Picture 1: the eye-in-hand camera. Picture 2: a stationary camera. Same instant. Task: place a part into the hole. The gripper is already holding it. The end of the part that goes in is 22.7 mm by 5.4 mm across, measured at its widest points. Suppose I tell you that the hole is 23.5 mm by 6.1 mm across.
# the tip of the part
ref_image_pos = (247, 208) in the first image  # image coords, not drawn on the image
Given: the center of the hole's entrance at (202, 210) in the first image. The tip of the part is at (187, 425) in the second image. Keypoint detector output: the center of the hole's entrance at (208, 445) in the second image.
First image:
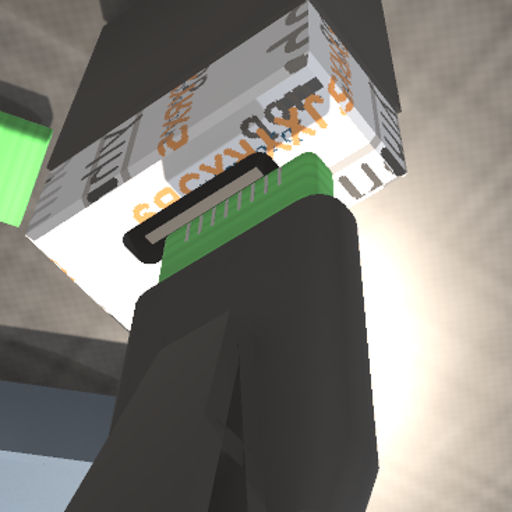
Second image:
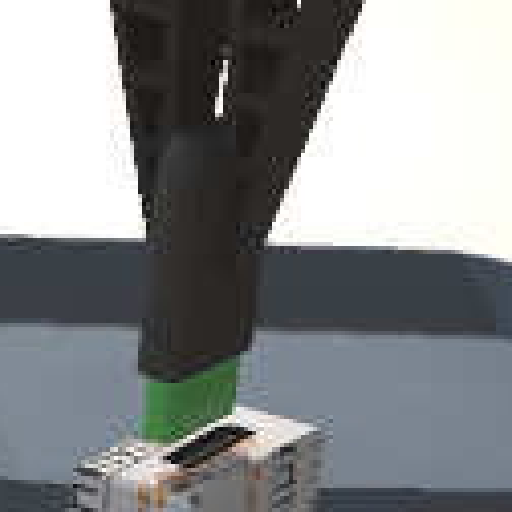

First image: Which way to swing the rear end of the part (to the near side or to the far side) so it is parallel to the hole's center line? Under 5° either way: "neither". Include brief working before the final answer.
If it were straight, the part would be seen about 35° from end-on
It's seen about 36° from end-on
Its rear end leans 36 - 35 = 1° to the far side, so its tip points to the near side
Final answer: neither
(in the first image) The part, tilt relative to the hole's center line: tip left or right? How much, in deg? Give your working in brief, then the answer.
Tip at (247, 208)
10 mm back along its center line: (244, 261)
If it were straight, that would be at (243, 260)
The difference has a component of 0.4 px right
At about 8.95 px/mm, that's 0.4 / 8.95 = 0.0 mm
Its rear end leans asin(0.0 / 10) = 0° that way
Final answer: 0°
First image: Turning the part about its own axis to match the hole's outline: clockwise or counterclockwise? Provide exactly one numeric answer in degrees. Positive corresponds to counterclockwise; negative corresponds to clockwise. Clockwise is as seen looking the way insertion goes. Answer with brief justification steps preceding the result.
Across its tip, its midline runs from (174, 252) to (324, 162)
Matched to the hole, that would run from (174, 252) to (324, 162)
So it's rolled about 0°
Final answer: 0
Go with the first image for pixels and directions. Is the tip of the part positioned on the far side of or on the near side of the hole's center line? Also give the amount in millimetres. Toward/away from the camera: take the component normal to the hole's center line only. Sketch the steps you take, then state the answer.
The first image: tip at (247, 208), hole at (202, 210)
The second image: tip at (187, 425), hole at (208, 445)
Let g be the gap along the axis, d the offset away from the first image's camera, and s the offset to the right in the first image
s ≈ 5.5 mm
In the first image it looks -0.9 mm out along the axis: 0.58 g + 0.81 d - 0.03 s = -0.9
In the second image it looks 2.7 mm out along the axis: 0.94 g + 0.32 d - 0.12 s = 2.7
Solving: g = 5.1 mm, d = -4.6 mm
Final answer: Near side, 4.6 mm
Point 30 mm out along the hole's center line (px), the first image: (178, 382)
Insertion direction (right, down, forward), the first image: [-0.01, -0.49, 0.87]
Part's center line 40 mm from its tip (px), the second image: (213, 184)
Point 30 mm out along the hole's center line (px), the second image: (229, 268)
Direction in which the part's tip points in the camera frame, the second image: [-0.10, 0.96, 0.26]
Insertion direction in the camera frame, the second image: [-0.11, 0.96, 0.27]
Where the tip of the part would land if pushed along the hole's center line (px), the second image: (184, 455)
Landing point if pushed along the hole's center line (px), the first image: (249, 185)
